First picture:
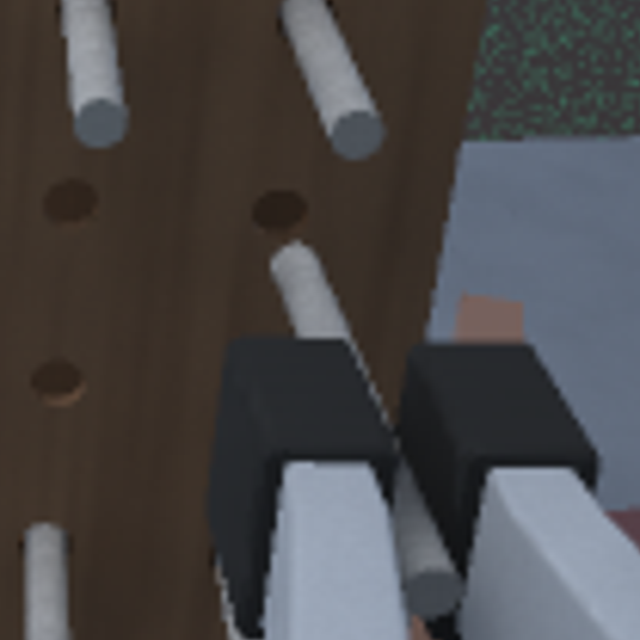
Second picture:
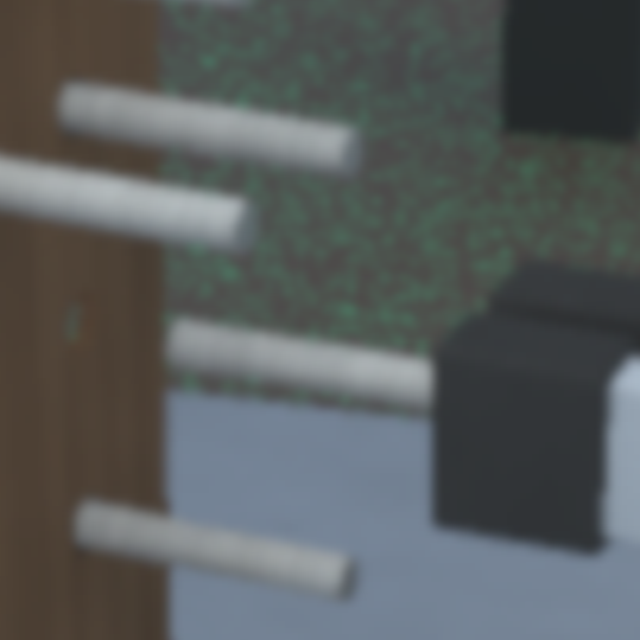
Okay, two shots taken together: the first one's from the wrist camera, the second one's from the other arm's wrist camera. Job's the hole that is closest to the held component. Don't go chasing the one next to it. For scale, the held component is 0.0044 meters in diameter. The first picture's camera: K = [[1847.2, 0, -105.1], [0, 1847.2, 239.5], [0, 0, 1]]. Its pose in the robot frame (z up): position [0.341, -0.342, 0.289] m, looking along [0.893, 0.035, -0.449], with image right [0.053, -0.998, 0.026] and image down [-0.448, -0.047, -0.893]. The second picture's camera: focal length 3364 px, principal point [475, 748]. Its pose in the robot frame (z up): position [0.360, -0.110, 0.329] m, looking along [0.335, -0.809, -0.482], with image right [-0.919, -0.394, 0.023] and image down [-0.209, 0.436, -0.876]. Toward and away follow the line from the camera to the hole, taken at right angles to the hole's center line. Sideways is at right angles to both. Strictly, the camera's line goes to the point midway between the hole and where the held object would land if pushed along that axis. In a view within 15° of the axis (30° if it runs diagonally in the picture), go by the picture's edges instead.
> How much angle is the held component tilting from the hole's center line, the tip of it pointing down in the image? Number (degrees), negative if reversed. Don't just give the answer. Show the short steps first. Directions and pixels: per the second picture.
Tip at [178, 343]
20 mm back along its center line: [374, 376]
If it were straight, that would be at [369, 380]
The difference has a component of 4.6 px up in the image
At about 10.91 px/mm, that's 4.6 / 10.91 = 0.4 mm
Its rear end leans asin(0.4 / 20) = 1° that way, so its tip points down in the image
Answer: +1

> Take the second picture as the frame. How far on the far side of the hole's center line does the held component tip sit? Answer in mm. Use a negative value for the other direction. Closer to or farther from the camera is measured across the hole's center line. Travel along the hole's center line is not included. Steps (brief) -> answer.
The second picture: tip at [178, 343], hole at [82, 322]
The first picture: tip at [294, 264], hole at [280, 215]
Let g be the gap along the axis, d the offset away from the second picture's camera, and s the offset downward in the second picture
s ≈ 0.2 mm
In the second picture it looks 9.3 mm out along the axis: 0.89 g + 0.46 d = 9.3
In the first picture it looks -0.1 mm across the axis (right is positive): 0.69 d - 0.72 s = -0.1
Solving: g = 10.4 mm, d = 0.1 mm
Answer: +0.1

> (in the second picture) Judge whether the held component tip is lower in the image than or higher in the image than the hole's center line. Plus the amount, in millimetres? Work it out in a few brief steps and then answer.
Tip at [178, 343], hole at [82, 322]
Gap along the axis ≈ 10.4 mm
Pushed straight in, it lands at [82, 324]
Its miss has a component of 2.4 px down in the image
Scale that way ≈ 10.58 px/mm
Offset = 2.4 / 10.58 = 0.2 mm
Answer: lower, 0.2 mm
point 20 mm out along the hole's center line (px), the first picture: [309, 310]
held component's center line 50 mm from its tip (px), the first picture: [427, 584]
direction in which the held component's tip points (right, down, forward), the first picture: [0.00, -0.45, 0.89]
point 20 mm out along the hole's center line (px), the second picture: [269, 358]
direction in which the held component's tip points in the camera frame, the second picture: [-0.94, -0.19, 0.29]
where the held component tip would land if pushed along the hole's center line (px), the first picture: [279, 217]
